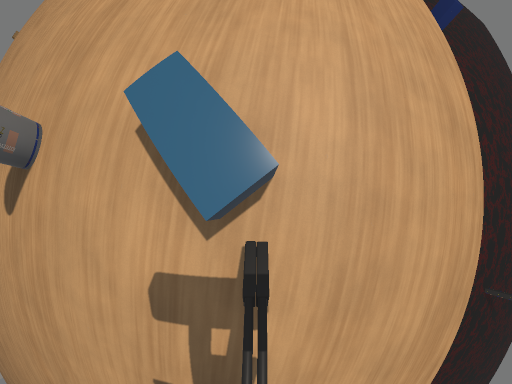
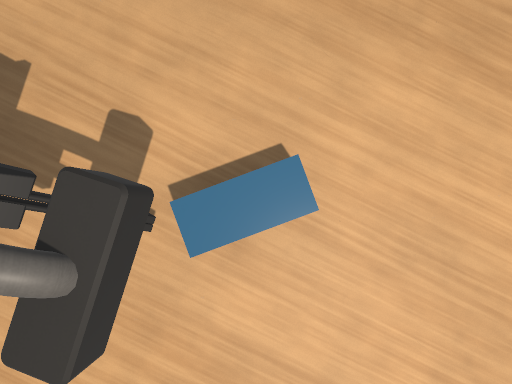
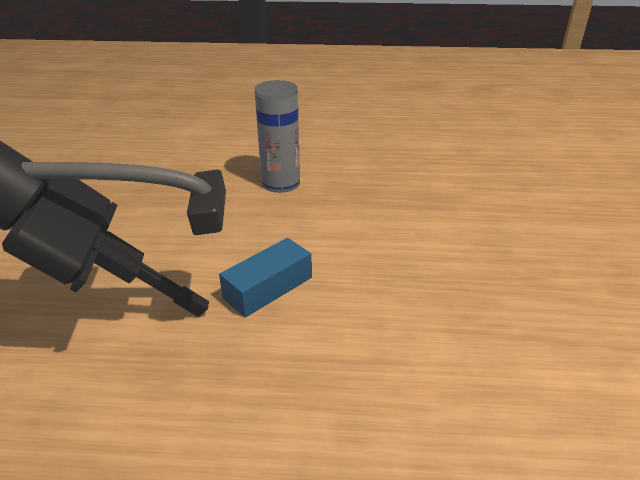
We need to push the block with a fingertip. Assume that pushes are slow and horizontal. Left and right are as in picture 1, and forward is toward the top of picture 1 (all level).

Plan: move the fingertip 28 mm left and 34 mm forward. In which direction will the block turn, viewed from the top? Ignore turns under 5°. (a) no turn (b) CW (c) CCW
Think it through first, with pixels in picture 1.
The push goes from (256, 249) to (205, 187).
In picture 1, it goes mostly up.
The center of mass is at (195, 130). Projected to the push's height, it's at (200, 137).
The push's line passes left of the center of mass.
Pushing up, left of the center of mass, turns it clockwise.
Answer: b
